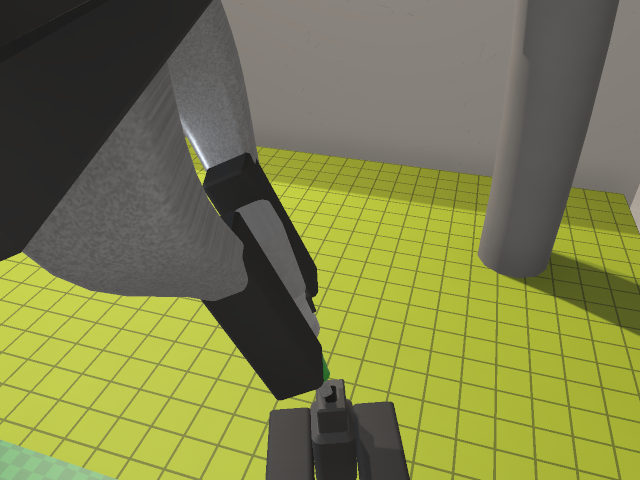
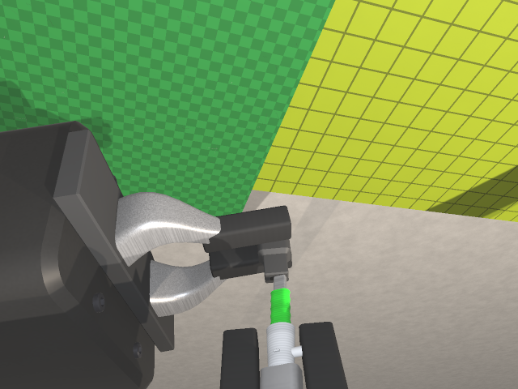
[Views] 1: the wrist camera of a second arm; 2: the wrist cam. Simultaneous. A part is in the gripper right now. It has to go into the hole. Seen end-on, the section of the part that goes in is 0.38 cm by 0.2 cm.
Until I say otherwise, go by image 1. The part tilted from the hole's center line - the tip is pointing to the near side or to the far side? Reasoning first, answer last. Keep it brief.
If it were straight, the part would be seen about 39° from end-on
It's seen about 36° from end-on
Its tail end leans 39 - 36 = 3° to the near side, so its tip points to the far side
So: Far side
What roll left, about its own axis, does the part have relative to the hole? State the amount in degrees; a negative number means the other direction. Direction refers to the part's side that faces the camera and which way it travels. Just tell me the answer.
-18
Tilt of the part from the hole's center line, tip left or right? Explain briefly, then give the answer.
Tip at [325, 388]
30 mm back along its center line: [280, 280]
If it were straight, that would be at [315, 265]
The difference has a component of 35.2 px left
At about 6.31 px/mm, that's 35.2 / 6.31 = 5.6 mm
Its tail end leans asin(5.6 / 30) = 11° that way, so its tip points right
So: Right
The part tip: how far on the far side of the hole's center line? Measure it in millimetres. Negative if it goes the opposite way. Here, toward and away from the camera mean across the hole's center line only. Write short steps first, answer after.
Image 1: tip at [325, 388], hole at [330, 393]
Image 2: tip at [280, 277], hole at [276, 278]
Let g be the gap along the axis, d the offset away from image 1's camera, and s the offset to the right in image 1
s ≈ -1.0 mm
In image 1 it looks 1.0 mm out along the axis: 0.62 g + 0.78 d + 0.01 s = 1.0
In image 2 it looks -0.2 mm out along the axis: 0.87 g + 0.49 s = -0.2
Solving: g = 0.3 mm, d = 1.0 mm
So: 1.0
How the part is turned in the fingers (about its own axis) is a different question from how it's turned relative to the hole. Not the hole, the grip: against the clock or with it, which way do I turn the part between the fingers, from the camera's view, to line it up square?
with
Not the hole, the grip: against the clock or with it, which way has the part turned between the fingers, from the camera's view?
against
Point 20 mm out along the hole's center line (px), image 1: [325, 317]
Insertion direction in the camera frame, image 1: [0.06, 0.82, 0.57]
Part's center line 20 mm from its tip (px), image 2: [280, 336]
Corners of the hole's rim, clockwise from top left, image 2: [270, 277], [283, 275], [283, 279], [270, 280]
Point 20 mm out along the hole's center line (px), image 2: [282, 342]
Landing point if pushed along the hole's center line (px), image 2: [280, 276]
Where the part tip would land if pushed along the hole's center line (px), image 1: [325, 389]
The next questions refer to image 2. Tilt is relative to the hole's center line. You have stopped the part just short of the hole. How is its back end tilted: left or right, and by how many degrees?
Left, 4°
